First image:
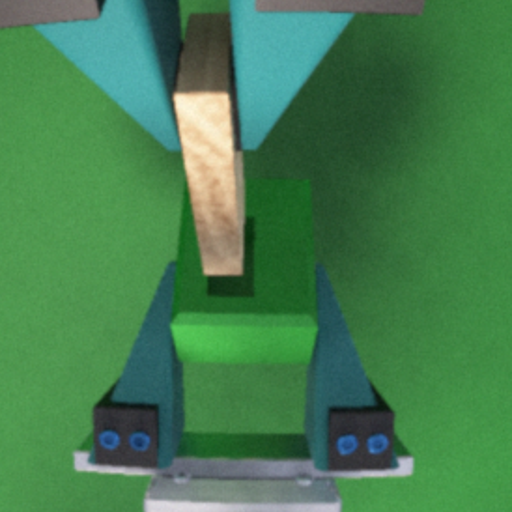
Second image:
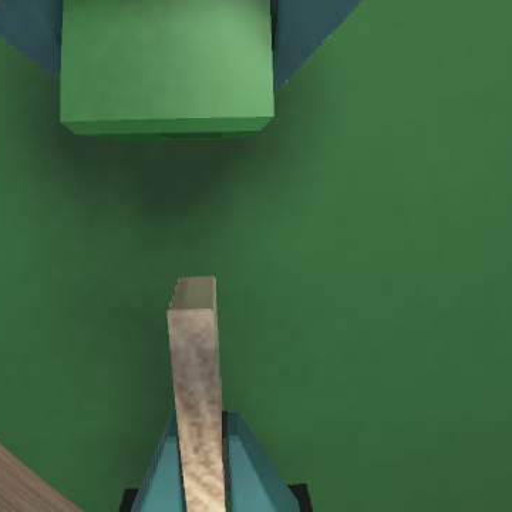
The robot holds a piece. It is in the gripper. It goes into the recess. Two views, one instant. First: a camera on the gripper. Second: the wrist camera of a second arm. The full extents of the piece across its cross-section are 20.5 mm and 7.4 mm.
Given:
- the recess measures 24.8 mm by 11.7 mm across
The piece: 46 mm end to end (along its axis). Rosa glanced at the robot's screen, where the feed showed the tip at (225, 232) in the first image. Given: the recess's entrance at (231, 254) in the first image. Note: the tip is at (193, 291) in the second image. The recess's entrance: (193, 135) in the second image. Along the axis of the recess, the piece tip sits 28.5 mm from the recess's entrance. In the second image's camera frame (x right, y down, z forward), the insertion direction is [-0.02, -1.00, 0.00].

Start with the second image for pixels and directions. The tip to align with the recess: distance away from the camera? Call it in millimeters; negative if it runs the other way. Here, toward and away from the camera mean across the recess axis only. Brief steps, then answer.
The second image: tip at (193, 291), recess at (193, 135)
The first image: tip at (225, 232), recess at (231, 254)
Let g be the gap along the axis, d the offset away from the second image's camera, and s the offset to the right in the second image
s ≈ -0.5 mm
In the second image it looks 28.0 mm out along the axis: 1.0 g + 0.04 d = 28.0
In the first image it looks 4.5 mm out along the axis: 0.55 g + 0.83 d + 0.1 s = 4.5
Solving: g = 28.5 mm, d = -13.4 mm
So: 13.4
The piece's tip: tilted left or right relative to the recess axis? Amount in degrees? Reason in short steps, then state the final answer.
Tip at (193, 291)
30 mm back along its center line: (203, 428)
If it were straight, that would be at (197, 428)
The difference has a component of 5.9 px right
At about 5.01 px/mm, that's 5.9 / 5.01 = 1.2 mm
Its rear end leans asin(1.2 / 30) = 2° that way, so its tip points left
So: left, 2°
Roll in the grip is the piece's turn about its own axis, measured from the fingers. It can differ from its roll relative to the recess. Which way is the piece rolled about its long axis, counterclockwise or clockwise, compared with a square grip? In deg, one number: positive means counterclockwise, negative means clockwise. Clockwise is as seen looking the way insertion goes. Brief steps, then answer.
Across its tip, its midline runs from (173, 291) to (213, 290)
Square in the fingers, that would run from (173, 291) to (213, 290)
So it's rolled about 0°
So: 0
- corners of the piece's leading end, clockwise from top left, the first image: (210, 194), (244, 194), (242, 275), (204, 275)
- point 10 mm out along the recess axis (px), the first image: (230, 232)
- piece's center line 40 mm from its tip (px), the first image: (209, 82)
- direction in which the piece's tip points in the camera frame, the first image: [0.01, 0.57, 0.82]
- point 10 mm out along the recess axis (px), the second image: (194, 184)
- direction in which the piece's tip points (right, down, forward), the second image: [-0.06, -1.00, 0.00]
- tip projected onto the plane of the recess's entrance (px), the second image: (190, 133)
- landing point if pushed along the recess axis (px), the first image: (228, 300)
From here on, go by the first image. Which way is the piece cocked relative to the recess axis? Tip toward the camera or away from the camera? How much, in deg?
0°
